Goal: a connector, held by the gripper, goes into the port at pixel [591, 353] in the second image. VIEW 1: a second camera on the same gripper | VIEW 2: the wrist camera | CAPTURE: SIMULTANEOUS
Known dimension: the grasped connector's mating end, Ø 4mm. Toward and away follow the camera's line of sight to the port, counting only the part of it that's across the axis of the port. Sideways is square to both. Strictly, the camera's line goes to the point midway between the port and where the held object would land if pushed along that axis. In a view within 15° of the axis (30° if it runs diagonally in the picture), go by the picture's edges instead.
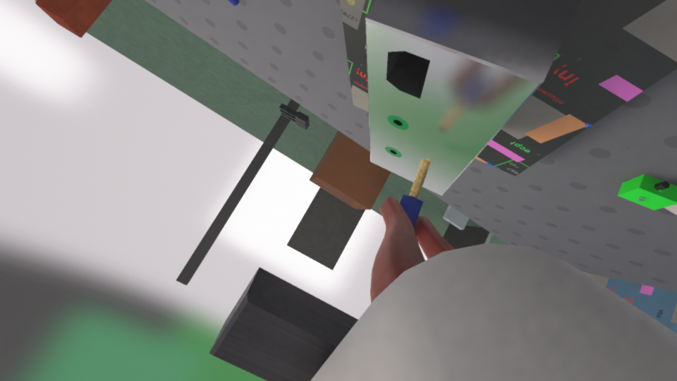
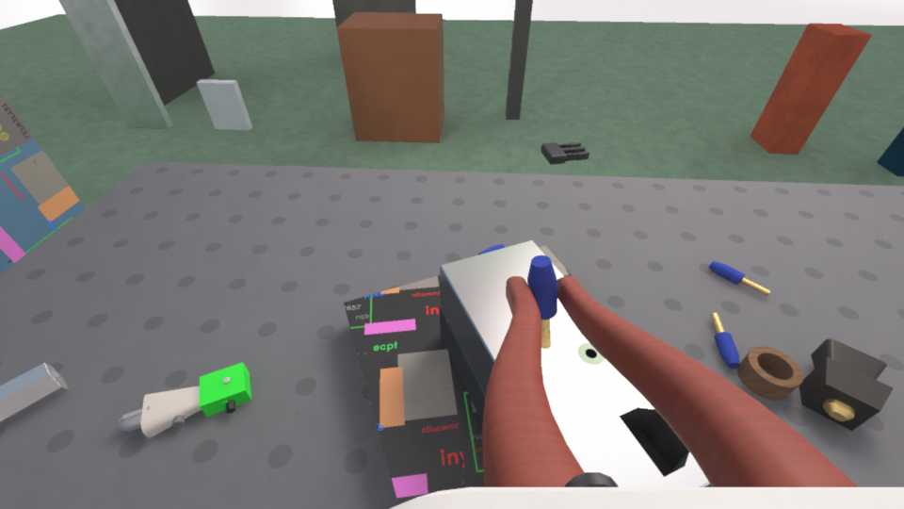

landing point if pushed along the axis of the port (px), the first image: (434, 144)

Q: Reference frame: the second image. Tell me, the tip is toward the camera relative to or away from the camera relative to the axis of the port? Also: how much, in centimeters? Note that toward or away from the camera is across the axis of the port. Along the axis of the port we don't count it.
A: toward, 1.0 cm

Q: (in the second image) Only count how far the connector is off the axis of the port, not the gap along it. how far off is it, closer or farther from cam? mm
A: closer, 10 mm
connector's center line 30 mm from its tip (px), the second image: (542, 283)
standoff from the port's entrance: 0.8 cm
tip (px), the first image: (427, 159)

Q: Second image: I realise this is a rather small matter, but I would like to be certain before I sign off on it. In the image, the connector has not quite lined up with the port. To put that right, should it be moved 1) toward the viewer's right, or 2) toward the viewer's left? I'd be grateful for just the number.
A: 1

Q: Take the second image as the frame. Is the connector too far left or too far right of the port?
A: left
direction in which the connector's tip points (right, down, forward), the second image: [0.17, 0.79, 0.58]
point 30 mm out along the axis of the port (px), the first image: (365, 181)
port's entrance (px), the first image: (397, 122)
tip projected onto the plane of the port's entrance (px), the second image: (542, 358)
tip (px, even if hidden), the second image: (545, 345)
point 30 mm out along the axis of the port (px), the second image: (612, 299)

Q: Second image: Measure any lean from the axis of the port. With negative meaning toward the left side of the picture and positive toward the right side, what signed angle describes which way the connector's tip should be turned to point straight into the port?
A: -11°
